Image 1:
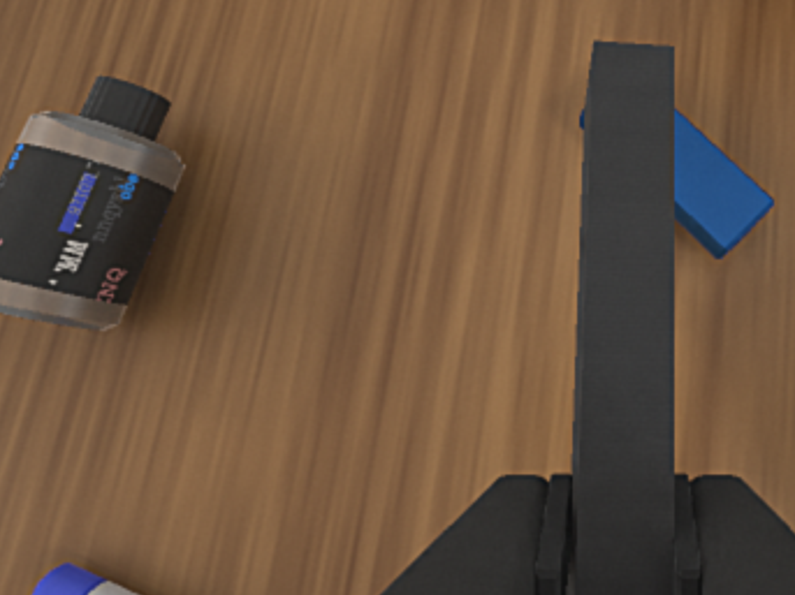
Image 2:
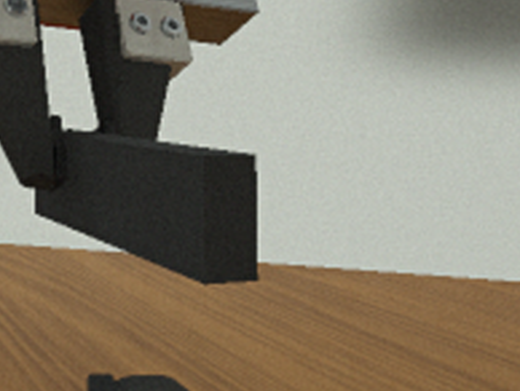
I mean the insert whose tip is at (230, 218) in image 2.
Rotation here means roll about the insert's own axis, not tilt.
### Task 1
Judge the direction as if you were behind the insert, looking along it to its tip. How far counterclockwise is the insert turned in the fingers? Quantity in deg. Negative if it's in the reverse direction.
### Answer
-6

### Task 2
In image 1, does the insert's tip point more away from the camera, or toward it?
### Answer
Away

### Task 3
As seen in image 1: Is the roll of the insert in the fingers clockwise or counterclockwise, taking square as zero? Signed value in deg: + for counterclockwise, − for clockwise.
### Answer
-6

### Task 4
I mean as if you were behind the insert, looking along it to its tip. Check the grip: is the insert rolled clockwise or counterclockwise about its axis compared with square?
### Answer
Clockwise

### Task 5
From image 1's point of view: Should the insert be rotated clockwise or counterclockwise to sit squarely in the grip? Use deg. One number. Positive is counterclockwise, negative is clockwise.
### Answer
6

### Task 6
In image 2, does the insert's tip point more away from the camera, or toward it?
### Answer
Toward
